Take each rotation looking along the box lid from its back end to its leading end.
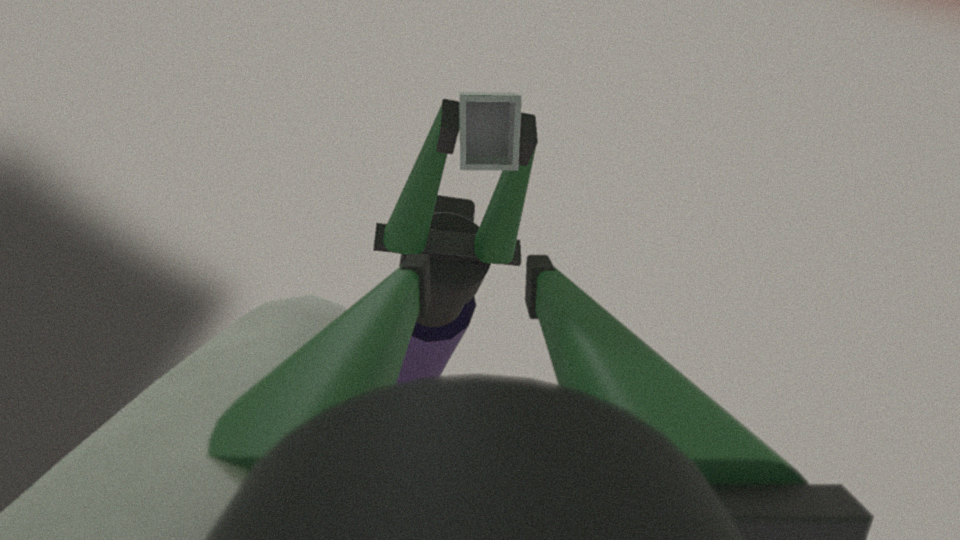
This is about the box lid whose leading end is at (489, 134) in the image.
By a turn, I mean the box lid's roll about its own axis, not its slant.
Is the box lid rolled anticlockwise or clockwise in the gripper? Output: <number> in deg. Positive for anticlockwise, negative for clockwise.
-9

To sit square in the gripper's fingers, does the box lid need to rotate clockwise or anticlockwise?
anticlockwise
